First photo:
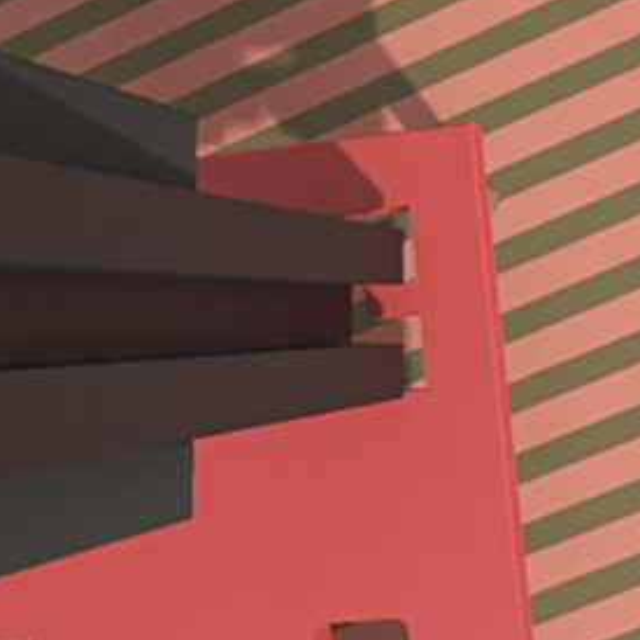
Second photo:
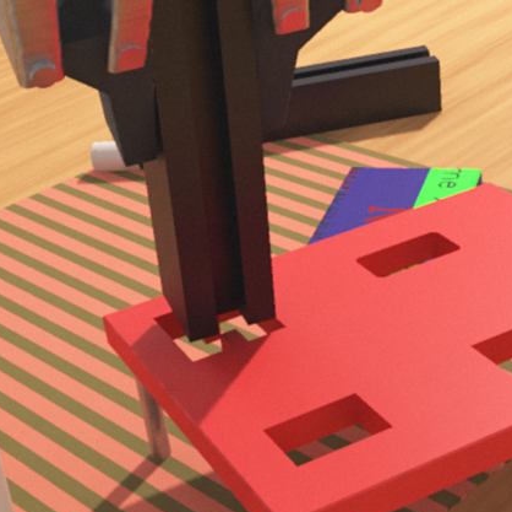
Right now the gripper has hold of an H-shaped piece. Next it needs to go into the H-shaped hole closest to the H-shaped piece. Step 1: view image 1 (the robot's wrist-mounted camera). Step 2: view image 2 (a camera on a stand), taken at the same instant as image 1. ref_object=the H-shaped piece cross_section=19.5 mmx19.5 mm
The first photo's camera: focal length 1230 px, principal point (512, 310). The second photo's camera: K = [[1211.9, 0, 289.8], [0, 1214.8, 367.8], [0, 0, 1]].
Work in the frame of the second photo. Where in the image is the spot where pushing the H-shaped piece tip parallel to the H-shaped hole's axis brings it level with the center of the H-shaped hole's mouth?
(220, 319)

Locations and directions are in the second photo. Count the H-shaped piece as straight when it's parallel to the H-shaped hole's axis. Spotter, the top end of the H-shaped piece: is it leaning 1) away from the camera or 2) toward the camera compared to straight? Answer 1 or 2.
2

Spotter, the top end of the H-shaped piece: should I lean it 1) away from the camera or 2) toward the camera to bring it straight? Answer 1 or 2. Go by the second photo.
1

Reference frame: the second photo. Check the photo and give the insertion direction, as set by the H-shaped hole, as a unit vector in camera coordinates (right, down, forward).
[0.11, 0.83, 0.54]

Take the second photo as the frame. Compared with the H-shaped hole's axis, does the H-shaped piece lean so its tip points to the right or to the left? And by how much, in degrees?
2.2° left

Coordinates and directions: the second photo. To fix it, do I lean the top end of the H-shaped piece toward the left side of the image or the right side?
Left side

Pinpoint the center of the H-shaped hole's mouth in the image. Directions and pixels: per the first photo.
(328, 306)

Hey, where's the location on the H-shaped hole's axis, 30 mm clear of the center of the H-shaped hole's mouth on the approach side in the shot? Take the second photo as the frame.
(197, 197)

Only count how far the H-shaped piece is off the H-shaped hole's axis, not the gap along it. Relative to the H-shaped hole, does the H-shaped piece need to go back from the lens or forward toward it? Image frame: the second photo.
Forward toward the lens, 1.0 mm.

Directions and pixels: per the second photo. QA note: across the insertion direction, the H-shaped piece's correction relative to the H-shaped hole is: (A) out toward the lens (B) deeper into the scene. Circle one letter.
A

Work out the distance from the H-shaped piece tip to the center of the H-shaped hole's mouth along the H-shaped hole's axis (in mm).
3.6

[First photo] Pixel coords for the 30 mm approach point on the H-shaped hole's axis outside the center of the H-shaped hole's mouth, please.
(239, 303)

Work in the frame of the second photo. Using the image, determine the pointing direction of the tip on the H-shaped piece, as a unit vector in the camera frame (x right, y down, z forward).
[0.06, 0.77, 0.63]

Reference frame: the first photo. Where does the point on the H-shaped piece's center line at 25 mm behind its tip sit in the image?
(222, 313)

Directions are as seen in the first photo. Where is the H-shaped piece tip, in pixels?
(325, 313)

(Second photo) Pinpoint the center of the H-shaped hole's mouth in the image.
(218, 322)

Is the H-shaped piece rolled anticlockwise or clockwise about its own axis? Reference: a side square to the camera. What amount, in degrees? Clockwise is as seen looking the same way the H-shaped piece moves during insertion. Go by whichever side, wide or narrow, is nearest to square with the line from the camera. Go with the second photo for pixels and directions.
15.6° anticlockwise

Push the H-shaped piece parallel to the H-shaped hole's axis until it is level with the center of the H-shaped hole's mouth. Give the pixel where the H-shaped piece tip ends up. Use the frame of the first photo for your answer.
(334, 313)

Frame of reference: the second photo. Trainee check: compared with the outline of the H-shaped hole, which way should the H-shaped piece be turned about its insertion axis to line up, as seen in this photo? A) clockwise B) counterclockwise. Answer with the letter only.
B

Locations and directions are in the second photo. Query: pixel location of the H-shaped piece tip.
(218, 305)
